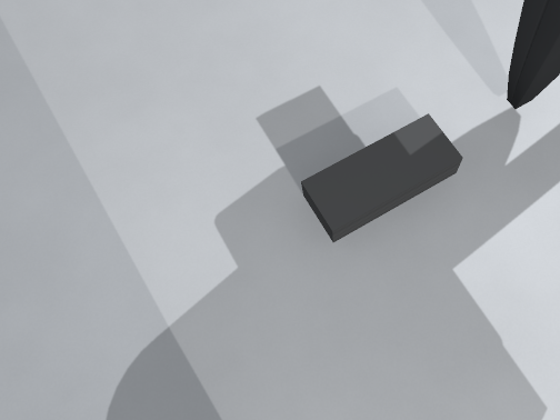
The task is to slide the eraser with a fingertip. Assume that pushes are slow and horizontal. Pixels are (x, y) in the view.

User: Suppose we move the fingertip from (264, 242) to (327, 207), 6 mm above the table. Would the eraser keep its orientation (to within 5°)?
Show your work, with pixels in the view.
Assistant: In the view, it goes mostly right.
The center of mass is at (381, 177).
The push's line passes through the center of mass.
Pushing right, through the center of mass, slides it with almost no turn.
Answer: Yes.
